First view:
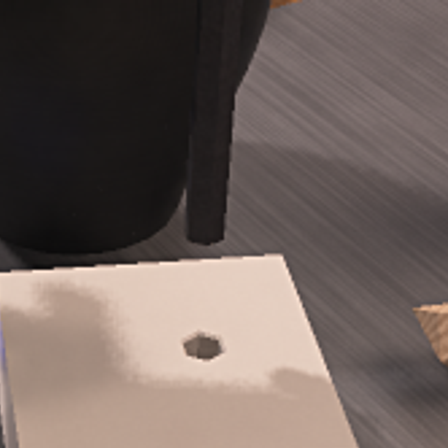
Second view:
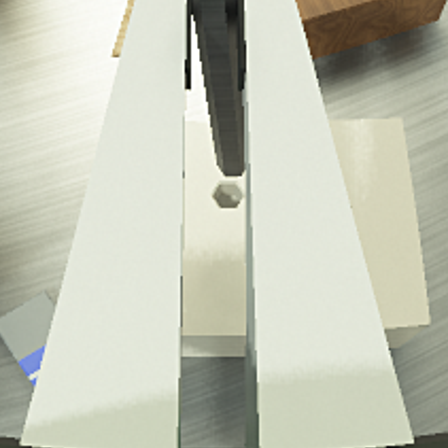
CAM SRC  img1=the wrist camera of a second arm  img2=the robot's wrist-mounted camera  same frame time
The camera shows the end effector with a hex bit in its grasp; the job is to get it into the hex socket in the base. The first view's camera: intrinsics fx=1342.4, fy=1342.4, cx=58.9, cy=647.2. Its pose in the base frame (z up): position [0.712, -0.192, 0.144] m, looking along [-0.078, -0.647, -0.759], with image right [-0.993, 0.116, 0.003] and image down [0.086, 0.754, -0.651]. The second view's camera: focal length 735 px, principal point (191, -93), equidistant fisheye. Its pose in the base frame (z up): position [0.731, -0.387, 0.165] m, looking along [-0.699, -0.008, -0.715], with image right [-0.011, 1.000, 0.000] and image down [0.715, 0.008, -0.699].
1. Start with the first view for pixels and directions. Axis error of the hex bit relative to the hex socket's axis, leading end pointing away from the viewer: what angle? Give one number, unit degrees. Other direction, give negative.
-5
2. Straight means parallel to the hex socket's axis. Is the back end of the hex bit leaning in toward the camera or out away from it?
away
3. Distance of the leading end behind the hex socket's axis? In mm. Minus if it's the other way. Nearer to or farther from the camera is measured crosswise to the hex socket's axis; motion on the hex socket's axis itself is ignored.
-0.5
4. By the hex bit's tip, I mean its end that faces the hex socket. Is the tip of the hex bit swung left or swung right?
It's swung right.
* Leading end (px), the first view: (203, 238)
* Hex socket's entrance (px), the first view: (203, 345)
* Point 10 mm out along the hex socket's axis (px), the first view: (208, 296)
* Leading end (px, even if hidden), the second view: (233, 165)
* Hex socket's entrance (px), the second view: (228, 194)
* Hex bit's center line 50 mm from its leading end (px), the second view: (217, 32)
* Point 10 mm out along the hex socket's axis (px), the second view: (230, 178)
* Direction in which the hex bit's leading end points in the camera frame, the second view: [0.09, 0.69, 0.71]
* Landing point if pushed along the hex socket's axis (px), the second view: (228, 201)
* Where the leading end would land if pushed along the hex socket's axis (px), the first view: (193, 346)
